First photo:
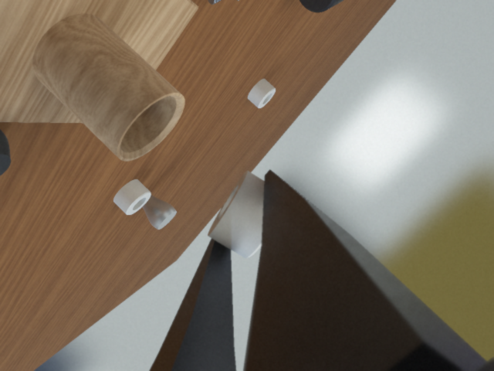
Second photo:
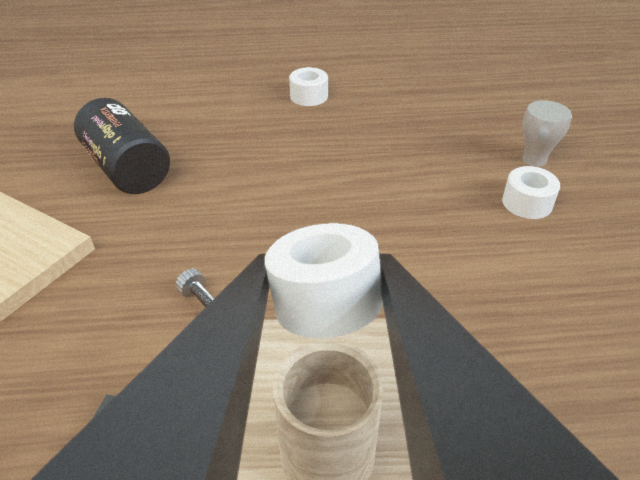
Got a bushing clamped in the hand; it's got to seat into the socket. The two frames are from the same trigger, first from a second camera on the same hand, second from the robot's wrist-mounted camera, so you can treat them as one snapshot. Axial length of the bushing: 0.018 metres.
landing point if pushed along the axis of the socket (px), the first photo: [149, 128]
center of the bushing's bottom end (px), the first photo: [227, 202]
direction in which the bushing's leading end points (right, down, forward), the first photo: [-0.85, -0.52, -0.10]

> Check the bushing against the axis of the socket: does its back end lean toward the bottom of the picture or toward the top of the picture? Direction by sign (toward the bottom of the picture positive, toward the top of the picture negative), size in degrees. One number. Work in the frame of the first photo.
-12

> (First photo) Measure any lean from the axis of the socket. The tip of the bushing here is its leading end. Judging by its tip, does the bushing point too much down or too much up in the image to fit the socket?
down
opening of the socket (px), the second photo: [328, 384]
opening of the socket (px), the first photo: [152, 128]
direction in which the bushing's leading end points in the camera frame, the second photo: [0.13, 0.88, 0.46]
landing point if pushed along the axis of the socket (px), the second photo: [328, 391]
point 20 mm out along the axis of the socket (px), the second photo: [328, 348]
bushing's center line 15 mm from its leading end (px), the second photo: [321, 257]
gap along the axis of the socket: 44.1 mm

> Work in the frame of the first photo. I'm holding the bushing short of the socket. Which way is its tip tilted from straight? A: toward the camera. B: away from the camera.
A

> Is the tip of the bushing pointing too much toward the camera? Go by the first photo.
Yes

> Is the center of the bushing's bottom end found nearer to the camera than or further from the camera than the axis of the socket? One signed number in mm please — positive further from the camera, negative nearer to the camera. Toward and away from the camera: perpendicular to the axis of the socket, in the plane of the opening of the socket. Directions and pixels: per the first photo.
-2.4

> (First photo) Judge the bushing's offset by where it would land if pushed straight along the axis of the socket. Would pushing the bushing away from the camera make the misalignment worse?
No

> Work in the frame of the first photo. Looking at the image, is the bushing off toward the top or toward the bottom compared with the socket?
It's off toward the bottom of the image.

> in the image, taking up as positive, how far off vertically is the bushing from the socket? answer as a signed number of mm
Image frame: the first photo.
-1.0 mm
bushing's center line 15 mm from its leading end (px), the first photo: [259, 222]
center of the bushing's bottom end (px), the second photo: [329, 304]
